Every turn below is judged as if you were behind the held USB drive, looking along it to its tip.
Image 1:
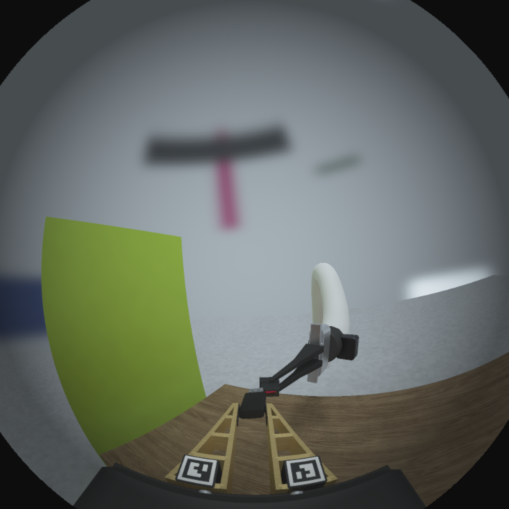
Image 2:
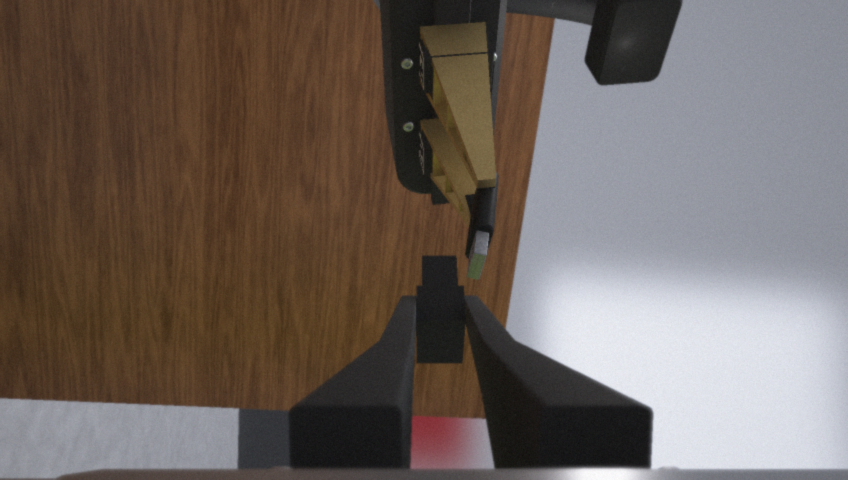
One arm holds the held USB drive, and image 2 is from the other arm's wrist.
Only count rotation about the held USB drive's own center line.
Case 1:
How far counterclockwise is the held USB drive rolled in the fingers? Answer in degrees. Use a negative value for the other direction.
+9
